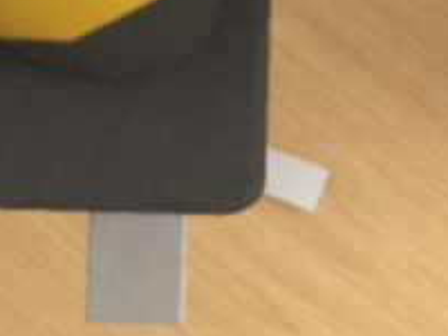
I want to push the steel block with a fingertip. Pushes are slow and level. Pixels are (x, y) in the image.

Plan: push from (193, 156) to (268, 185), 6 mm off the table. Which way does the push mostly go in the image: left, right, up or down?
right

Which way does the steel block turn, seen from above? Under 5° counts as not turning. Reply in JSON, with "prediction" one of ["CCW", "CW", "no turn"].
{"prediction": "CCW"}
